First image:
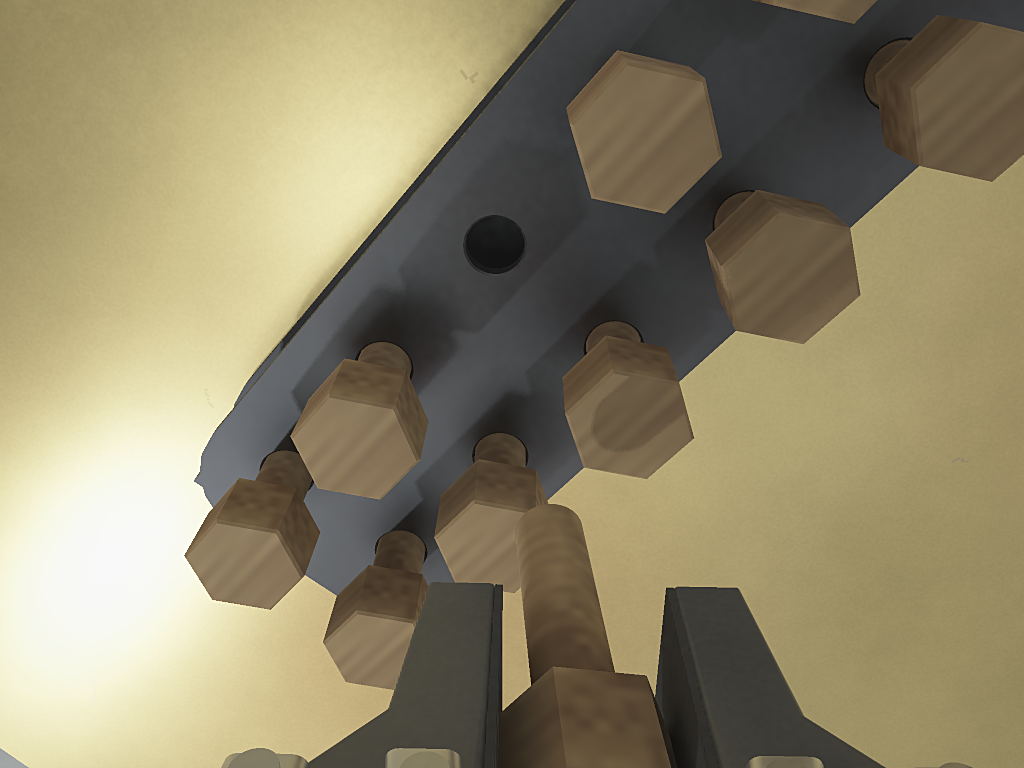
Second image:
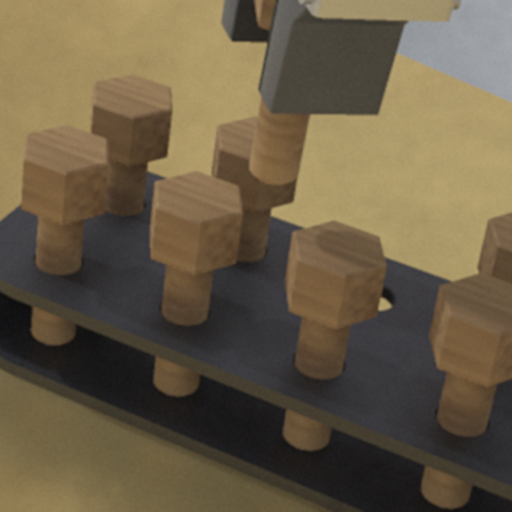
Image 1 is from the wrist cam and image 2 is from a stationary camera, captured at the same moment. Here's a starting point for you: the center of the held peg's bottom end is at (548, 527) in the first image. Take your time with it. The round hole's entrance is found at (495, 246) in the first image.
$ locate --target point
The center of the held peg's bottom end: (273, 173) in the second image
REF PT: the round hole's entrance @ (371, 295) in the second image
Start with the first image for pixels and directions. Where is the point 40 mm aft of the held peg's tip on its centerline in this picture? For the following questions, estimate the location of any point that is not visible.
(582, 736)
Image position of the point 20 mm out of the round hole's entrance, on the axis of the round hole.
(490, 284)
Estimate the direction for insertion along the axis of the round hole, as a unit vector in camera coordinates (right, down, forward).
[0.02, -0.46, 0.89]
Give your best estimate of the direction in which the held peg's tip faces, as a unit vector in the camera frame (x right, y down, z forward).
[-0.06, -0.46, 0.89]
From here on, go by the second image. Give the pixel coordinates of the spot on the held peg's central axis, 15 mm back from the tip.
(284, 115)
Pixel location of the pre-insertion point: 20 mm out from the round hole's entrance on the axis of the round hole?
(385, 224)
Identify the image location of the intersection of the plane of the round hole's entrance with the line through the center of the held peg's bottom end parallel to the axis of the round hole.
(250, 329)
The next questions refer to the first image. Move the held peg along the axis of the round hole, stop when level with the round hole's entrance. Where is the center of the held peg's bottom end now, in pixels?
(544, 402)
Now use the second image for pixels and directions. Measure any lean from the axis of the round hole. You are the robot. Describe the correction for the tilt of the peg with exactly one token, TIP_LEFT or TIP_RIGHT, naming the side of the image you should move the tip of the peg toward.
TIP_RIGHT
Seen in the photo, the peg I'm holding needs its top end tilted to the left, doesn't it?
Yes
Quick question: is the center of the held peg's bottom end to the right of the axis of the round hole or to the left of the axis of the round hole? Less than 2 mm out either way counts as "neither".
Left
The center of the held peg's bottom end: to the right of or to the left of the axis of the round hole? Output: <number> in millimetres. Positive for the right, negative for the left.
-26
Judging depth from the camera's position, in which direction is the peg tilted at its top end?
Toward the camera's position
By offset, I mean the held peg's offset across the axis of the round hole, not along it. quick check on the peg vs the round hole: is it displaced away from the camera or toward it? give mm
toward the camera, 22 mm
